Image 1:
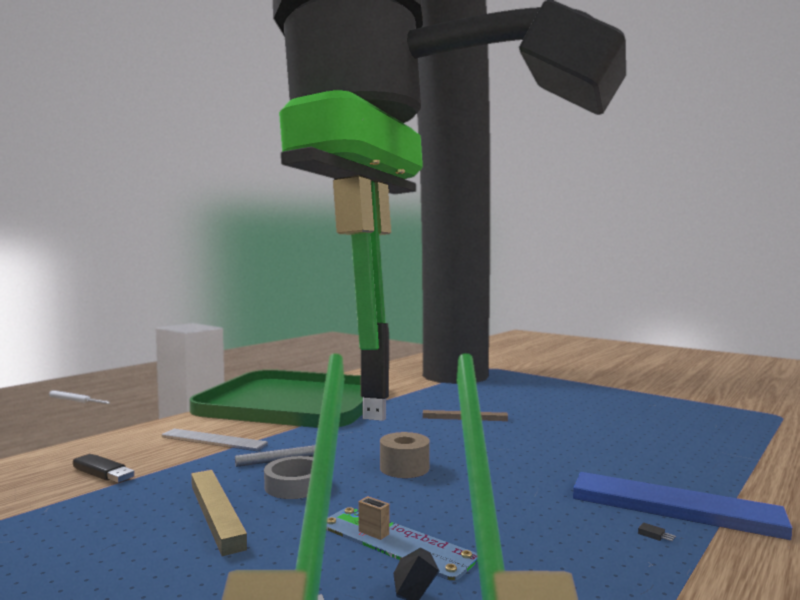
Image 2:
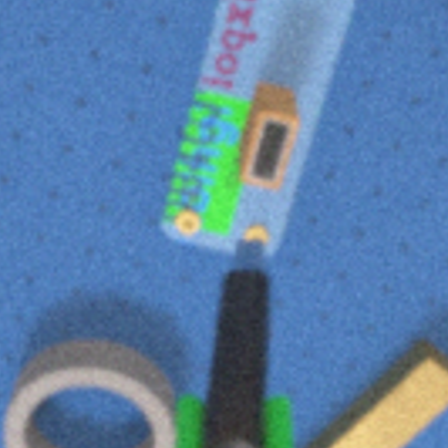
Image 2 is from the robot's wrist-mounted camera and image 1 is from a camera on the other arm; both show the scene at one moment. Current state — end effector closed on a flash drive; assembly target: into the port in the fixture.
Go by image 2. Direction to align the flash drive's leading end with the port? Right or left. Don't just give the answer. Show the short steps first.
Tip at (250, 270), port at (269, 151)
Gap along the axis ≈ 44.8 mm
Pushed straight in, it lands at (242, 160)
Its miss has a component of 28.0 px left
Scale that way ≈ 5.1 px/mm
Offset = 28.0 / 5.1 = 5.5 mm
Answer: Right
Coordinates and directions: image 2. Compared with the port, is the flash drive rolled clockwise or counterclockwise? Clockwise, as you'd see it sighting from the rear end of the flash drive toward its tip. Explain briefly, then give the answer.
Across its tip, its midline runs from (236, 270) to (264, 271)
Matched to the port, that would run from (237, 267) to (263, 274)
So it's rolled about 15° counterclockwise
Answer: Counterclockwise
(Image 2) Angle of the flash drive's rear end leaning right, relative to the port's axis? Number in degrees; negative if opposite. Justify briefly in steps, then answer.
Tip at (250, 270)
30 mm back along its center line: (239, 378)
If it were straight, that would be at (257, 373)
The difference has a component of 18.5 px left
At about 7.11 px/mm, that's 18.5 / 7.11 = 2.6 mm
Its rear end leans asin(2.6 / 30) = 5° that way, so its tip points right
Answer: -5
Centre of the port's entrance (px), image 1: (374, 502)
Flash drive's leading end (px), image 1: (374, 419)
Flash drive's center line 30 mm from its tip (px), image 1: (374, 364)
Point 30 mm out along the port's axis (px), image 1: (374, 449)
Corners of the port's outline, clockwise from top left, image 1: (362, 501), (368, 498), (385, 504), (380, 507)
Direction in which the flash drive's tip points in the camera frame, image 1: [-0.01, 1.00, 0.01]
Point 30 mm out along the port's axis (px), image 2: (278, 218)
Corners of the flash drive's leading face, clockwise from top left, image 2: (236, 237), (264, 238), (263, 302), (236, 301)
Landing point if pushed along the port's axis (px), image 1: (374, 498)
